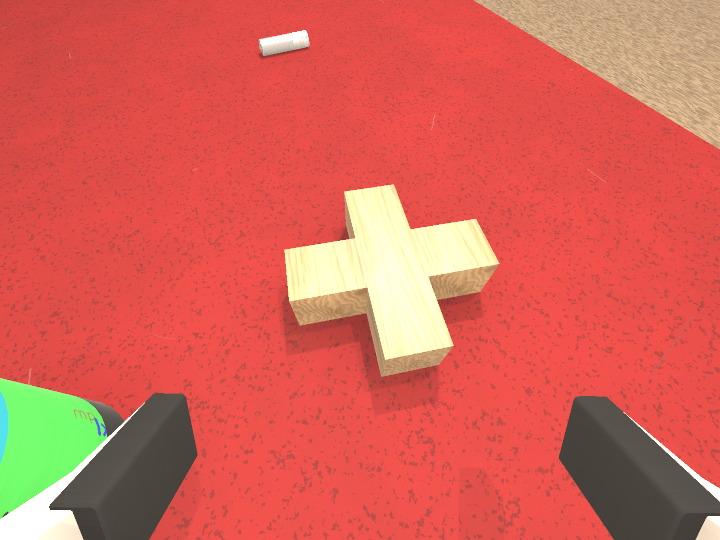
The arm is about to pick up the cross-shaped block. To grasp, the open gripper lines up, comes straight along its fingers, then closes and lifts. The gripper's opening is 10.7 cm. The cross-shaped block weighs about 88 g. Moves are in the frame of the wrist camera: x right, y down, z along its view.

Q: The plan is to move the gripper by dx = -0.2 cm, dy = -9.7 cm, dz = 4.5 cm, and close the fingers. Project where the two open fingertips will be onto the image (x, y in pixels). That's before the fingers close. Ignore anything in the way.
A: (243, 151) and (490, 151)

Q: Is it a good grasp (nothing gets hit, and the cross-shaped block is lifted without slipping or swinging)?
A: No.
